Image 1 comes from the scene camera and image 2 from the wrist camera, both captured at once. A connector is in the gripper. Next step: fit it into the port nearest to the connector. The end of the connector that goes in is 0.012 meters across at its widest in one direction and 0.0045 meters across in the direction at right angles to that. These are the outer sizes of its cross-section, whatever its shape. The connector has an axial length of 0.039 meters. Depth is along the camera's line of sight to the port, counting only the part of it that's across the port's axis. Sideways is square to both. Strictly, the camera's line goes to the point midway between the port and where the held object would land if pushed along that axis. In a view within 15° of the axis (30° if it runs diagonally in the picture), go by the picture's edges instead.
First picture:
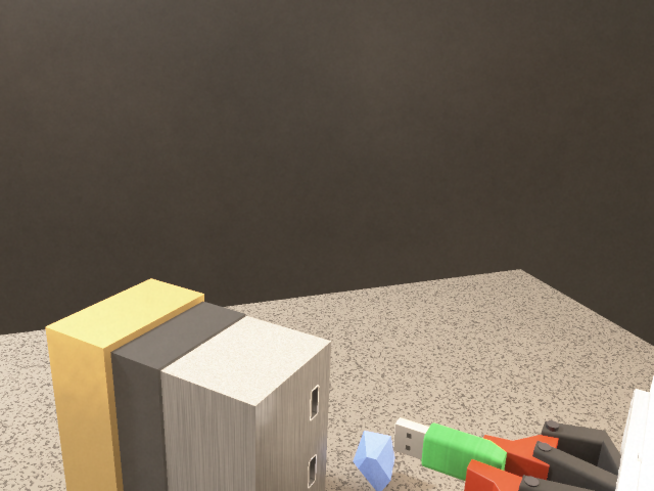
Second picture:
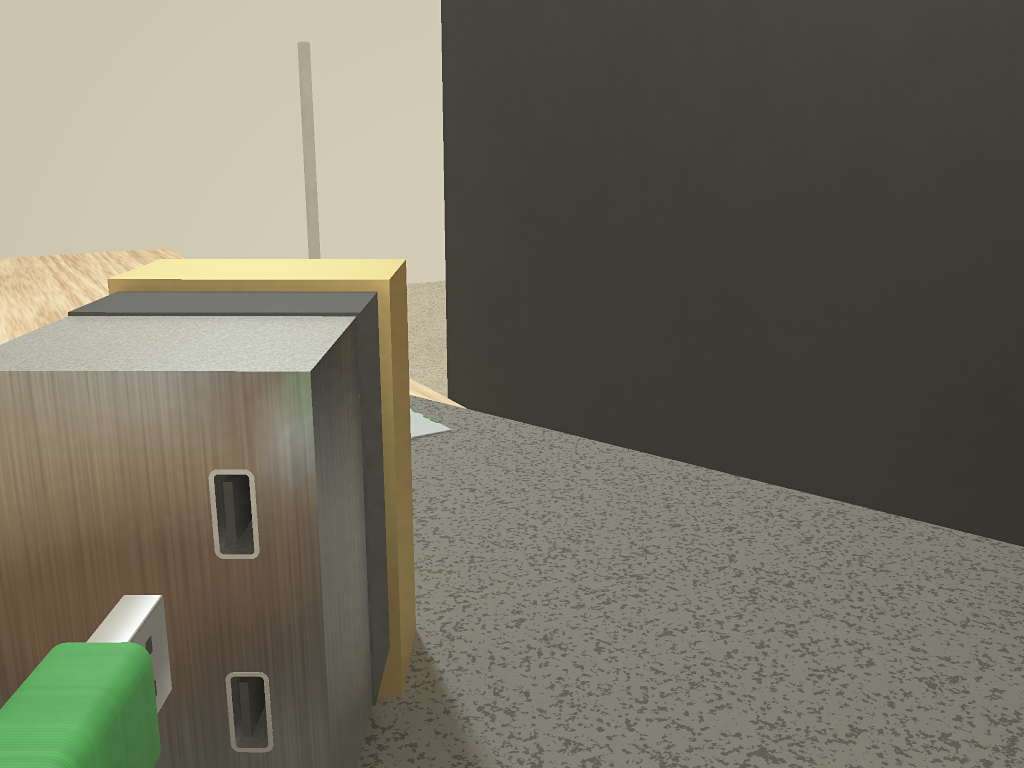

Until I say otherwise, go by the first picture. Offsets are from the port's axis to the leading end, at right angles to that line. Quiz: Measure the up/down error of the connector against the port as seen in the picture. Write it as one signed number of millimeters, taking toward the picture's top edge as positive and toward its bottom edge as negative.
-1 mm
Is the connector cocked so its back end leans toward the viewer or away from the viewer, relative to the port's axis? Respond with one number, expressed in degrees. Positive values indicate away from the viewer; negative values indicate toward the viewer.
0.8
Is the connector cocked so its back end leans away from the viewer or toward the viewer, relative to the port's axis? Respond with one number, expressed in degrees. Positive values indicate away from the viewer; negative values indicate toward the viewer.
0.8
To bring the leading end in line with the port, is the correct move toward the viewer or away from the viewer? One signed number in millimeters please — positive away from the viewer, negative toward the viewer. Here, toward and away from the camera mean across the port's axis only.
-1
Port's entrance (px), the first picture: [314, 402]
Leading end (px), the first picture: [396, 433]
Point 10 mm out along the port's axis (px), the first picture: [336, 410]
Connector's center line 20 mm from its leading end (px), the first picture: [448, 451]
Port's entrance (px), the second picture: [234, 514]
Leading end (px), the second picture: [148, 642]
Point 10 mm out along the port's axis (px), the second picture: [214, 542]
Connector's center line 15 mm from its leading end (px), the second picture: [95, 720]
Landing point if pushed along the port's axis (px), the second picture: [235, 520]
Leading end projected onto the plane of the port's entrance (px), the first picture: [314, 404]
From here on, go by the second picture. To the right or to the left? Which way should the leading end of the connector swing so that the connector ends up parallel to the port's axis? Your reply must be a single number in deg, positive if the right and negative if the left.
1.2
